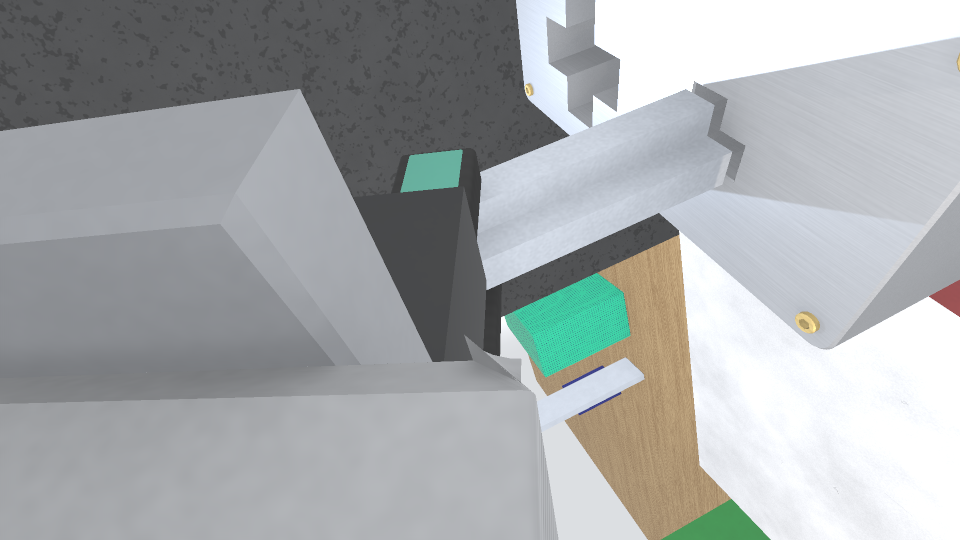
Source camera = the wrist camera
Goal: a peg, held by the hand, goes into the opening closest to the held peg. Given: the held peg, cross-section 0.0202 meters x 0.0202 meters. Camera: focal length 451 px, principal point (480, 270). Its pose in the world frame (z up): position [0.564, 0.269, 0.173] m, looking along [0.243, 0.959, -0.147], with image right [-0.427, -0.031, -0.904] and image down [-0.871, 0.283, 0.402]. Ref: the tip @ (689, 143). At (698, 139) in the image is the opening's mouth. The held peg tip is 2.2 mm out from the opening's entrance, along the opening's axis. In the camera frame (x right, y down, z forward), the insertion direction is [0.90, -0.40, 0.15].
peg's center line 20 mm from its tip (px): (604, 179)
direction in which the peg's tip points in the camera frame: [0.91, -0.40, 0.15]
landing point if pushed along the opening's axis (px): (698, 139)
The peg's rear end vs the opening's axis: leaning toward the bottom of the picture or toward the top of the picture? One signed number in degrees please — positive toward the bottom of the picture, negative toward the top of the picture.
0
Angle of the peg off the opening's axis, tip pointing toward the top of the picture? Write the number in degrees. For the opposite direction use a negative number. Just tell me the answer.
0
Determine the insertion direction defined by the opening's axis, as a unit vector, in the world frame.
[0.00, 0.00, -1.00]
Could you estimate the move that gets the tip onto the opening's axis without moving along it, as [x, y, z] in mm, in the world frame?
[0.0, -0.1, 0.0]
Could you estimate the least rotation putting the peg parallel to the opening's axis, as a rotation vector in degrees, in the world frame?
[0, 0, 0]
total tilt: 0 degrees
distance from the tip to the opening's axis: 0.01 cm
